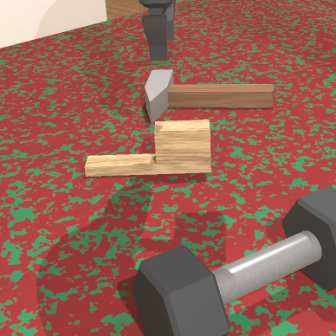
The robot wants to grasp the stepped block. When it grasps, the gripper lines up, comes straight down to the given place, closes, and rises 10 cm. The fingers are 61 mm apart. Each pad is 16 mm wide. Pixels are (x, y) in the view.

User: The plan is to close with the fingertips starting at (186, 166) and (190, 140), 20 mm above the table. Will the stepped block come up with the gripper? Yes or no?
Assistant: Yes
